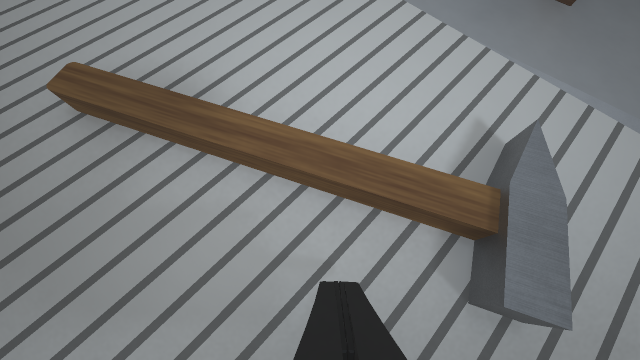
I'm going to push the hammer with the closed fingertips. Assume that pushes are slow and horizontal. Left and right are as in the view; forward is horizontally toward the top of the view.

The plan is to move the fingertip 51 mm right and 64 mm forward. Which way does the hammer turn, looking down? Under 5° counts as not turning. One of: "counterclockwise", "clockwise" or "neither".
clockwise

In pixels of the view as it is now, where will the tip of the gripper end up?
[429, 156]

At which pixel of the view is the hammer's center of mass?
[474, 214]

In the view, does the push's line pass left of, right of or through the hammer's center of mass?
Left of it

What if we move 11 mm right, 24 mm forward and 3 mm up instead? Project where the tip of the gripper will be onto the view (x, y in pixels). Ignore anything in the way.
[360, 229]

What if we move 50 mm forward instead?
[335, 179]

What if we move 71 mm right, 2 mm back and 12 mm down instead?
[483, 290]

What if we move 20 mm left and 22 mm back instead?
[290, 343]

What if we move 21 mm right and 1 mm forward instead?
[386, 283]

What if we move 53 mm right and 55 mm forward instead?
[436, 172]
